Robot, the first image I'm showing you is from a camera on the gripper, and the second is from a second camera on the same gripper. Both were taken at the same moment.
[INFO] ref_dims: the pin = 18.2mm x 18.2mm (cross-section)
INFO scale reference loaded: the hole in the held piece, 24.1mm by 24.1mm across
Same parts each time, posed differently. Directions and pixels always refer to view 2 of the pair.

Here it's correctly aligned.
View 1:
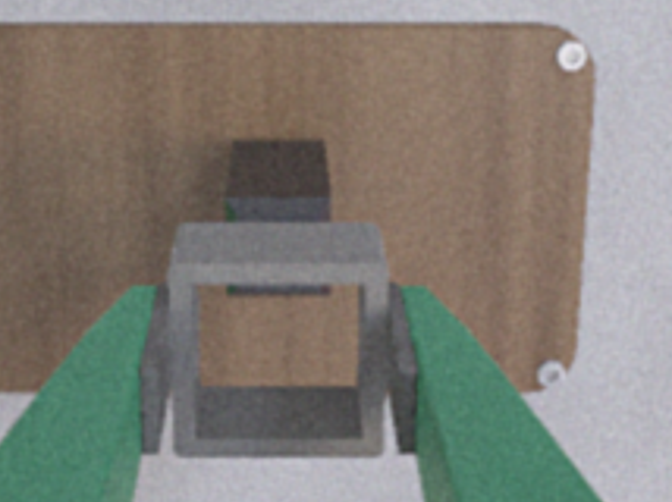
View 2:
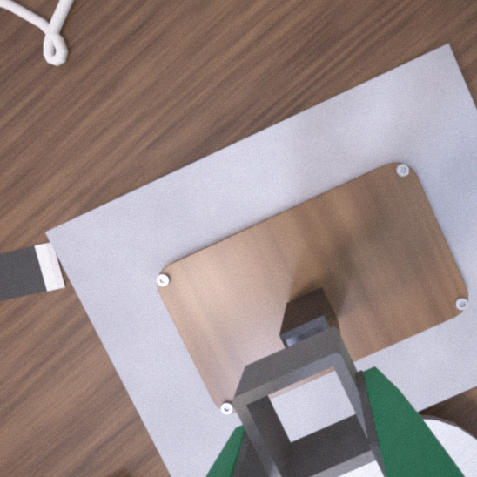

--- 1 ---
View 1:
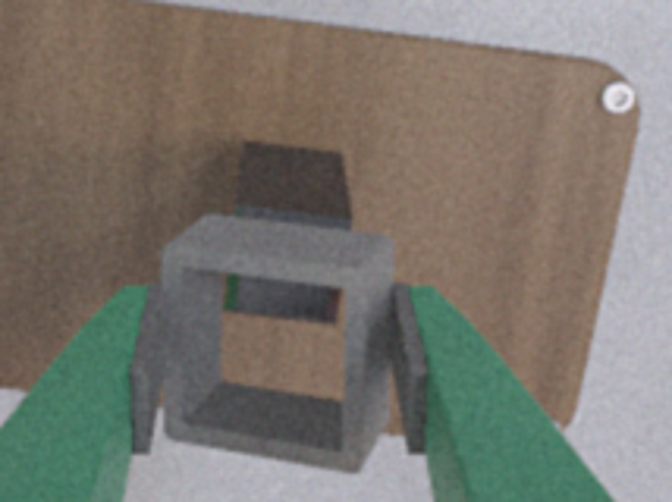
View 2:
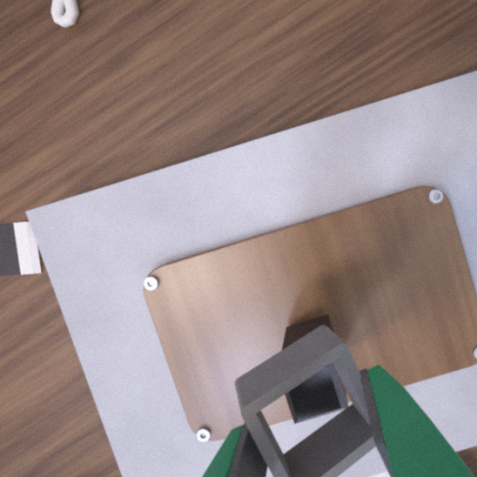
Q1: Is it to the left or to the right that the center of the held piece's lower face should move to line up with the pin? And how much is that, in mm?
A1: right, 3.3 mm
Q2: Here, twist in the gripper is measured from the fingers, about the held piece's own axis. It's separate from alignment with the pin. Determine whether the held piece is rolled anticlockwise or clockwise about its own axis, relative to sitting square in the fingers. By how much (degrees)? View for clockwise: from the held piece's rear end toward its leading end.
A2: clockwise, 1 degree
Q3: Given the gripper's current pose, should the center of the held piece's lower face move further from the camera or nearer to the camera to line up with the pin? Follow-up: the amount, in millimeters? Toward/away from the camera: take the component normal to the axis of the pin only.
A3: further, 3.9 mm
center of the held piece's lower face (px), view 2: (302, 394)

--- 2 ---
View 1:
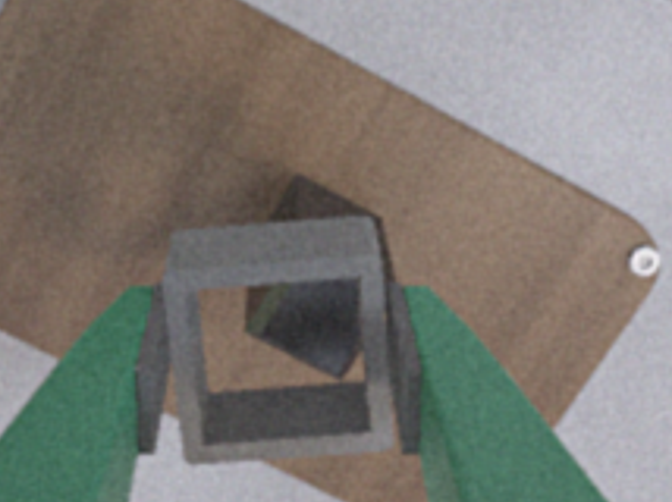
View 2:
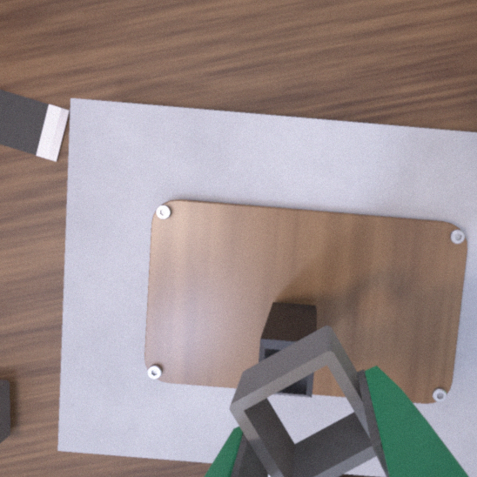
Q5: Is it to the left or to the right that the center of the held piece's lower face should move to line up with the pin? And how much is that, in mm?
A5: left, 7.9 mm
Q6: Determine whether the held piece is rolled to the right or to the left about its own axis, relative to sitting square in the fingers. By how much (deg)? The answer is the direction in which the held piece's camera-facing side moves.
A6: left, 5 degrees
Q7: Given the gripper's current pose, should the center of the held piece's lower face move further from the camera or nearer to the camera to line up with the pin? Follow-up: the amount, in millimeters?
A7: nearer, 0.5 mm
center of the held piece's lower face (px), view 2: (309, 391)

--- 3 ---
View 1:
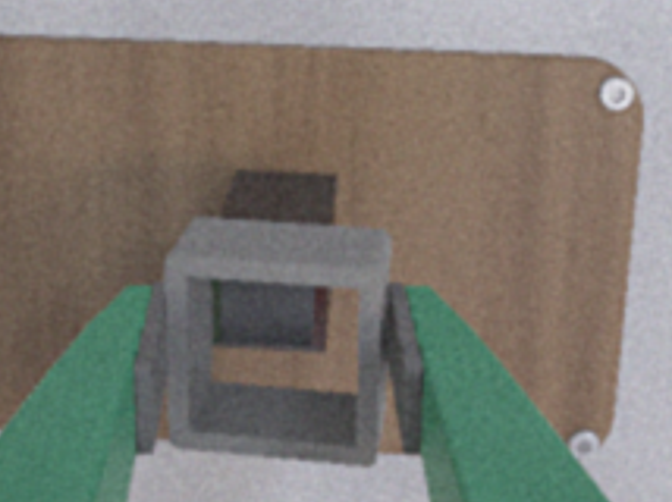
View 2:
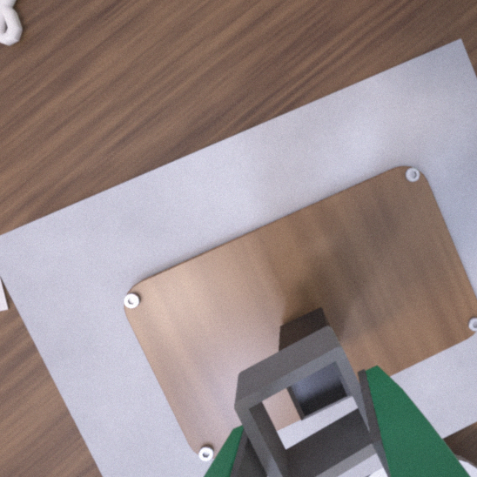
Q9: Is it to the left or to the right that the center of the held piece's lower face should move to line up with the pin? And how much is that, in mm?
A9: right, 3.6 mm
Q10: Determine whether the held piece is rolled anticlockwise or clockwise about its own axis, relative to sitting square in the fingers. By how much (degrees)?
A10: 0 degrees
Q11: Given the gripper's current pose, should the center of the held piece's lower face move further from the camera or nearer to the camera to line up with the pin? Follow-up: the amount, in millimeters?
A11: nearer, 0.2 mm
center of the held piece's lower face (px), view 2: (305, 393)

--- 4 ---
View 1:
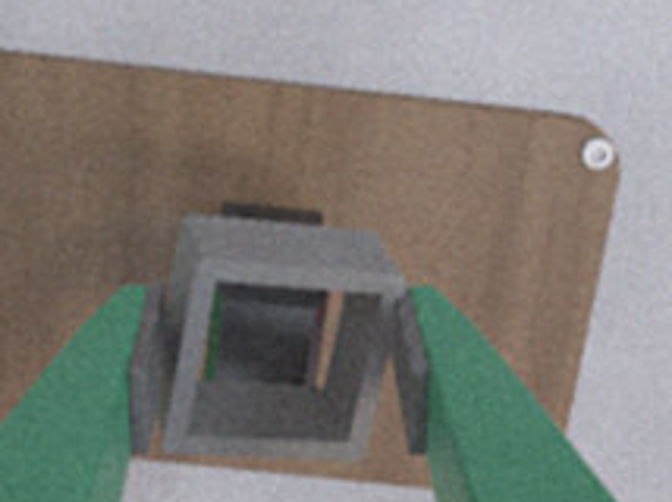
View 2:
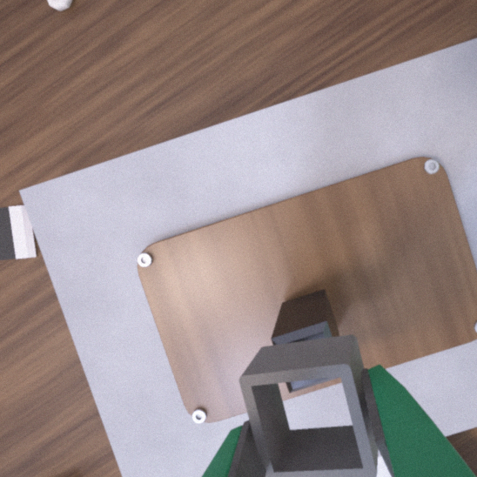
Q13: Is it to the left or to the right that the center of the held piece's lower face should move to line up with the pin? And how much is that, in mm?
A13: left, 3.4 mm
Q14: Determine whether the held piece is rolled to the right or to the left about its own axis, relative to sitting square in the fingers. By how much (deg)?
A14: right, 11 degrees
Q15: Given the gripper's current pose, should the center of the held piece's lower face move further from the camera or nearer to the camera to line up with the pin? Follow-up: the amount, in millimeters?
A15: nearer, 6.6 mm
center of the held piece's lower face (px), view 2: (318, 388)
